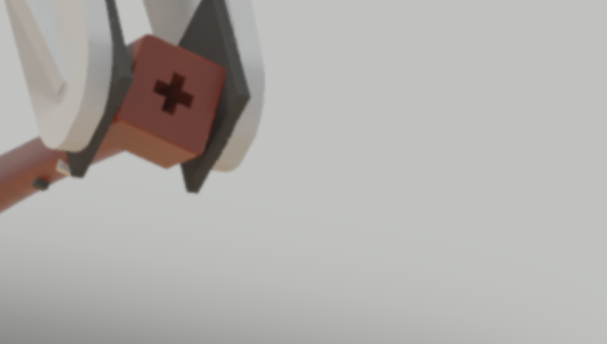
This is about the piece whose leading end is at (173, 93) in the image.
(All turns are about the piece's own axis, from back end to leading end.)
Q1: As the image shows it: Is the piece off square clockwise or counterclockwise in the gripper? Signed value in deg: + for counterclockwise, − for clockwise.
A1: -15.9

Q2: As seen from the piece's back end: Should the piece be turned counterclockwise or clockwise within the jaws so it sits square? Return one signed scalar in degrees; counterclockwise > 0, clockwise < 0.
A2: -15.9

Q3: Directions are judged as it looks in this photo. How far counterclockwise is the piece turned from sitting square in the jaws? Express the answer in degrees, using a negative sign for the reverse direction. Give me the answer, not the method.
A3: -15.9

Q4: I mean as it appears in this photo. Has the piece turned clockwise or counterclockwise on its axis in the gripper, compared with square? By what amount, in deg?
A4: clockwise, 15.9°
